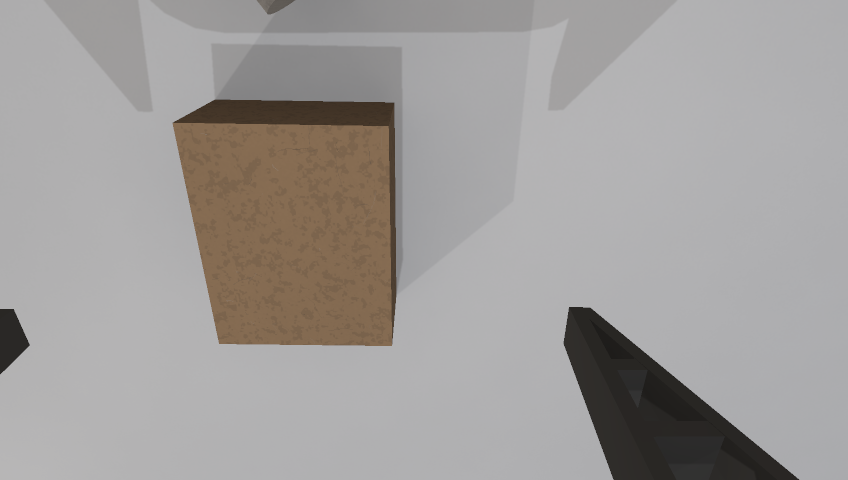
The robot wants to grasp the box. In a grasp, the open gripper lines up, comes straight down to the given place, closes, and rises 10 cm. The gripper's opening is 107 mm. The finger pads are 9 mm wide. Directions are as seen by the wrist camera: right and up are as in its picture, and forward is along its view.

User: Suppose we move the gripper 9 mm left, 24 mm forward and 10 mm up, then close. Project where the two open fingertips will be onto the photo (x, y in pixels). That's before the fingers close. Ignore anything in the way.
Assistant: (62, 268) and (500, 267)

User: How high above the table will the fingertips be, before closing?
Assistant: 35 mm

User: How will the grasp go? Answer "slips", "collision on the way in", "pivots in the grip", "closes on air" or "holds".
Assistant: closes on air
